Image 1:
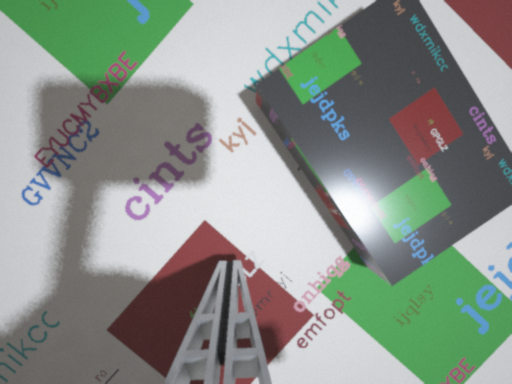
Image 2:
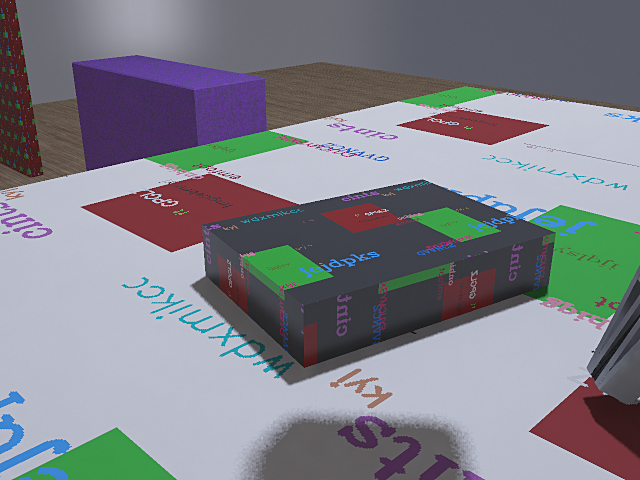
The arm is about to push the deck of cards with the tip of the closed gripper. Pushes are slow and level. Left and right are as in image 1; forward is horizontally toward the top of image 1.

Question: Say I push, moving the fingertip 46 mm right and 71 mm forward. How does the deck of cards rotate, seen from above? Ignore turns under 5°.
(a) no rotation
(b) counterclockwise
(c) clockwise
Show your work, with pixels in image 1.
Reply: The push goes from [230, 267] to [334, 108].
In image 1, it goes mostly up.
The center of mass is at [384, 142]. Projected to the push's height, it's at [378, 144].
The push's line passes left of the center of mass.
Pushing up, left of the center of mass, turns it clockwise.
Answer: c

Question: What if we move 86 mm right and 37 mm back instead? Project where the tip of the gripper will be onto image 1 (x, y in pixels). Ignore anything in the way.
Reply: [414, 342]
